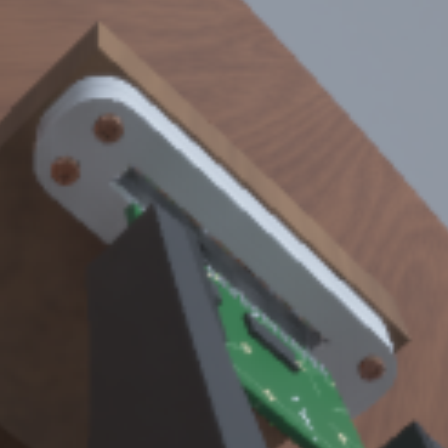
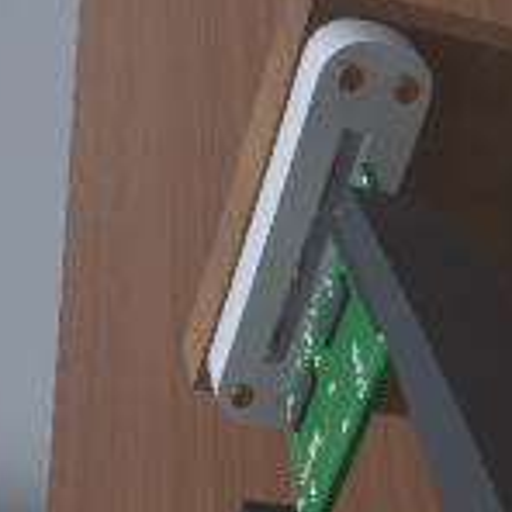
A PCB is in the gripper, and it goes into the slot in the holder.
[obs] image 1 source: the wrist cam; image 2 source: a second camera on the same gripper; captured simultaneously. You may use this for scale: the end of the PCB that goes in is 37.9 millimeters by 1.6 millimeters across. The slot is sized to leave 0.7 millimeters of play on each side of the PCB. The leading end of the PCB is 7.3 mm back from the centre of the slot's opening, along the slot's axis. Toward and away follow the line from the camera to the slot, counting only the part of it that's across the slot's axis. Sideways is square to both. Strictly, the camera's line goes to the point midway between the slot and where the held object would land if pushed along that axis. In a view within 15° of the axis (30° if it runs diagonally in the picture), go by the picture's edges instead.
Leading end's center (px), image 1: (230, 292)
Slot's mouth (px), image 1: (224, 266)
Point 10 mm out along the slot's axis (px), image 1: (231, 302)
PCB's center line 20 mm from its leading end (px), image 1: (257, 363)
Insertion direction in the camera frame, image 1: [0.07, -0.49, 0.87]
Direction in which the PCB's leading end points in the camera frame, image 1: [0.01, -0.42, 0.91]
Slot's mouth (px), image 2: (314, 256)
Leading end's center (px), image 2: (325, 282)
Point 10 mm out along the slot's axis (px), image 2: (329, 293)
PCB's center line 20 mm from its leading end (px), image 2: (344, 365)
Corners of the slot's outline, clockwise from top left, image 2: (346, 133), (365, 137), (284, 366), (266, 364)
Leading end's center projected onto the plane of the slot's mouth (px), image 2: (314, 255)
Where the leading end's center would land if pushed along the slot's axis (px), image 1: (225, 267)

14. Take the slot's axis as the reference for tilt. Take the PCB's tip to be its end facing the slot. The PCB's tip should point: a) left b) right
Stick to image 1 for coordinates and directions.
b

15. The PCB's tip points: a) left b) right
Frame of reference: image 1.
a

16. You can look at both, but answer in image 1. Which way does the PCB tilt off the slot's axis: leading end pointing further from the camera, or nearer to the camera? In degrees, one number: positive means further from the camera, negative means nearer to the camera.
3.4

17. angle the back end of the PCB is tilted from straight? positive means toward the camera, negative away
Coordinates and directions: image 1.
+3.4°

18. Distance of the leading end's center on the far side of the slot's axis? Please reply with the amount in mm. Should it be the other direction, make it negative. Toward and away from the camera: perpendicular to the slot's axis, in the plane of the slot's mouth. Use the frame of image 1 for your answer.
0.1

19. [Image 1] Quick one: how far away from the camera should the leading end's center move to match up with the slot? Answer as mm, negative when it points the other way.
-0.1

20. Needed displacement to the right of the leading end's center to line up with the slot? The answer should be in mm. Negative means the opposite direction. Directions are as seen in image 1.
-0.2

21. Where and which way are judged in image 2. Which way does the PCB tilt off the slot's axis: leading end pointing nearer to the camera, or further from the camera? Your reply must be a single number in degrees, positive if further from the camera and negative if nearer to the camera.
3.0

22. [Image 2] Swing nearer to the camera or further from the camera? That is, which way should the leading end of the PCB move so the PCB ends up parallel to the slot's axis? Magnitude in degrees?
3.0° nearer
